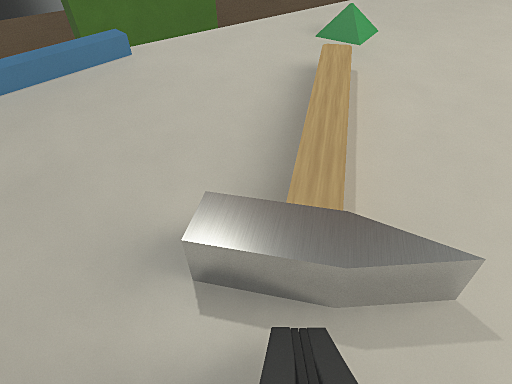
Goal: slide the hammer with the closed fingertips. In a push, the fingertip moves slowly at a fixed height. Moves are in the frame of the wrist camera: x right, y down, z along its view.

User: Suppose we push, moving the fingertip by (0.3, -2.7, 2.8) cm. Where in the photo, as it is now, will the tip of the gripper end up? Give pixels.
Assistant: (295, 245)

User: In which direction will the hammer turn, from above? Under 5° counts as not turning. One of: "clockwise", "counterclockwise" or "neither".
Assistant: neither

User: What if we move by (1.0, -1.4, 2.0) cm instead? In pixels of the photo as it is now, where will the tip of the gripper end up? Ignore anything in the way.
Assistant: (316, 282)

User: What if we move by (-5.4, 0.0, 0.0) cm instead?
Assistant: (128, 342)

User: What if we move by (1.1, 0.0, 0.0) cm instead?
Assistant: (331, 342)
